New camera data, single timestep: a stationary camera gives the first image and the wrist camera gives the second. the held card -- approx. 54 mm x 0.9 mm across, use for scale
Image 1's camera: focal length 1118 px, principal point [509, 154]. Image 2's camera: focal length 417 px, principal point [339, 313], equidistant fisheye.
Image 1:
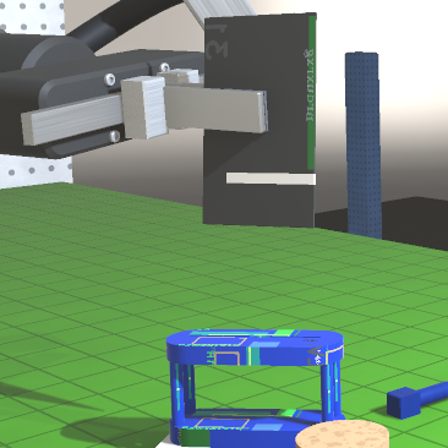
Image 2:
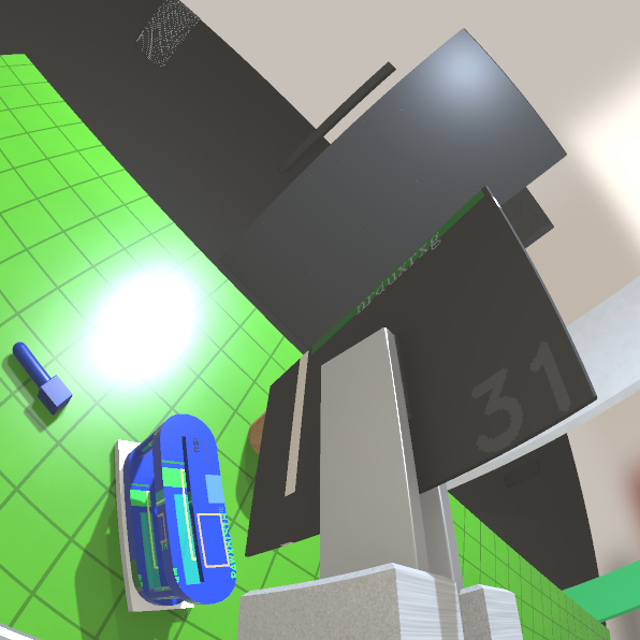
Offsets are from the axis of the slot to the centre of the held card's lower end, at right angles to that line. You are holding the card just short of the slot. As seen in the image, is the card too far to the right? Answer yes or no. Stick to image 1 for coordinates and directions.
Yes

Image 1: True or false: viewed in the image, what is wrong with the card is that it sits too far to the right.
True

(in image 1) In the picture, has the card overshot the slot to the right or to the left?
It has overshot to the right.

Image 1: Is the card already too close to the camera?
No

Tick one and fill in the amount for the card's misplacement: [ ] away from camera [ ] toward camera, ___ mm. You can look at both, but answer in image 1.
Away from camera, 1.3 mm

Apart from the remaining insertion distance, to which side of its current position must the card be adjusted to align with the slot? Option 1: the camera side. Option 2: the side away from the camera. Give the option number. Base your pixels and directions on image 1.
1

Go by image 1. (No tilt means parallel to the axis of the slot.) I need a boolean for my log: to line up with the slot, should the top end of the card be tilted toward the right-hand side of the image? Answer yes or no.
no

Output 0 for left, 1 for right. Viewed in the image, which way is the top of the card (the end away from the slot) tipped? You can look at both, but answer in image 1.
1

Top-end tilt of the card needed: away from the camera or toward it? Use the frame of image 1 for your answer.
The top end needs tilting 7° toward the camera.

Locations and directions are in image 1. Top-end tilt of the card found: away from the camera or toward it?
The top end is tilted 7° away from the camera.

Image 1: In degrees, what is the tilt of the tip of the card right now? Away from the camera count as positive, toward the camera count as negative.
-7°
